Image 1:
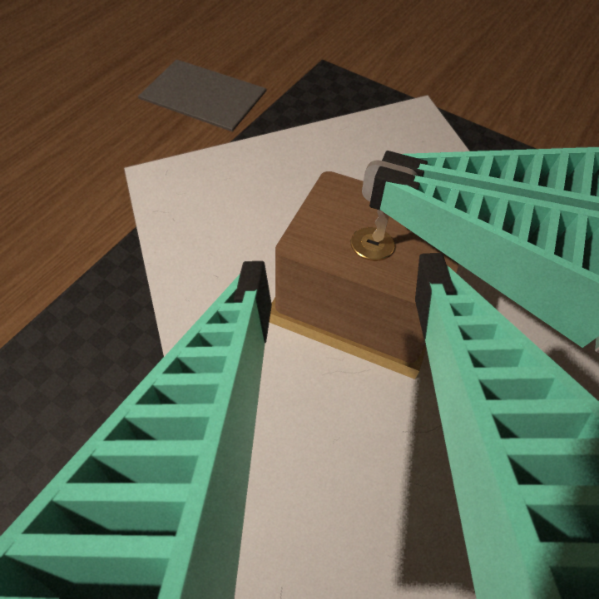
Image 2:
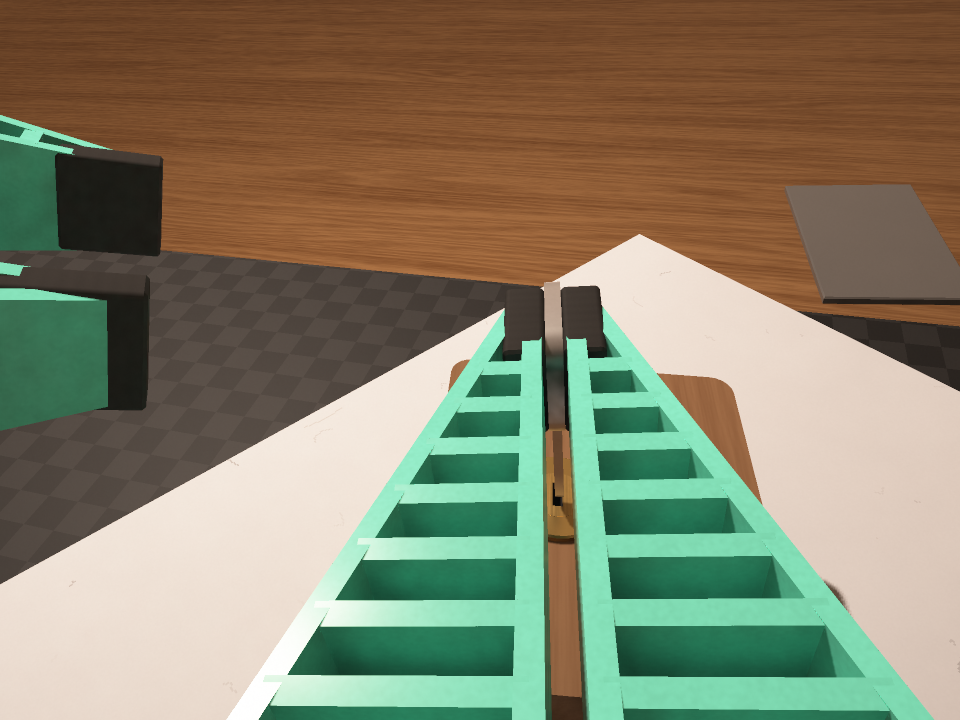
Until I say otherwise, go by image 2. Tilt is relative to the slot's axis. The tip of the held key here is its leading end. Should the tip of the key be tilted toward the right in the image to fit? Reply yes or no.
no
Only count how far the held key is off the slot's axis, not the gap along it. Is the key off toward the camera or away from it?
toward
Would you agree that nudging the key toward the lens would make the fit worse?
Yes
